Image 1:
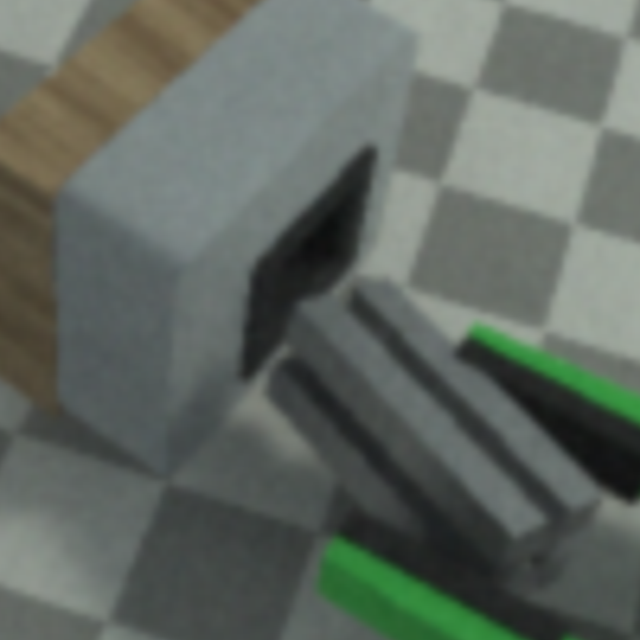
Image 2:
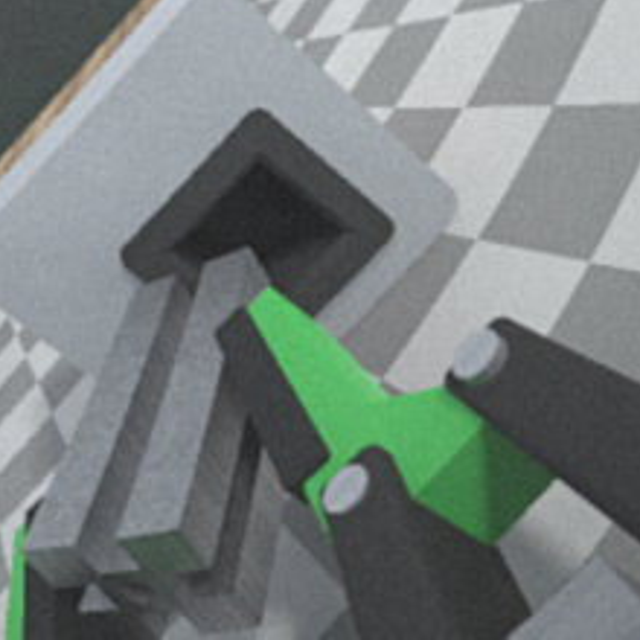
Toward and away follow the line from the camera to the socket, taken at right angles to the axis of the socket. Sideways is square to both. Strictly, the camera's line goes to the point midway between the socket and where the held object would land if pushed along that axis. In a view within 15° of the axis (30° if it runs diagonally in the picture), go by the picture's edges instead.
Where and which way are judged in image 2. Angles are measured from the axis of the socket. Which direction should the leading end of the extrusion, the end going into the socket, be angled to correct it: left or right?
left
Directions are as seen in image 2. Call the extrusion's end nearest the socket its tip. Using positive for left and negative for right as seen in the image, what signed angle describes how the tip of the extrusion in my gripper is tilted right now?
-19°
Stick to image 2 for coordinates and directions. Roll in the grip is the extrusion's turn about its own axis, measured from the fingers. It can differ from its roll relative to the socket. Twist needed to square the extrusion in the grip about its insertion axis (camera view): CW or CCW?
CCW
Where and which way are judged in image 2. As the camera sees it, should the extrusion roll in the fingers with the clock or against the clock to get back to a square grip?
against the clock
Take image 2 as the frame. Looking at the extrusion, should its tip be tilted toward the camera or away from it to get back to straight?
away
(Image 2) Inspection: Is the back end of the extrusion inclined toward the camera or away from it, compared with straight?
The back end is inclined 4° away from the camera.
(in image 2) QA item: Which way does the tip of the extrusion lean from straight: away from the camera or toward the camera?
The tip leans 4° toward the camera.
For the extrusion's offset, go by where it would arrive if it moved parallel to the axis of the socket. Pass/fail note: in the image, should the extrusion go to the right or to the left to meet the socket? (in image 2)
To the right
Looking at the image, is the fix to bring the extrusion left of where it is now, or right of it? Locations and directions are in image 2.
The fix is to bring it right.
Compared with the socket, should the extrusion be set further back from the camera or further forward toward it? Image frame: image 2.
Further forward
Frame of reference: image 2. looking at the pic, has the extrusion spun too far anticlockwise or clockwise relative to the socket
clockwise
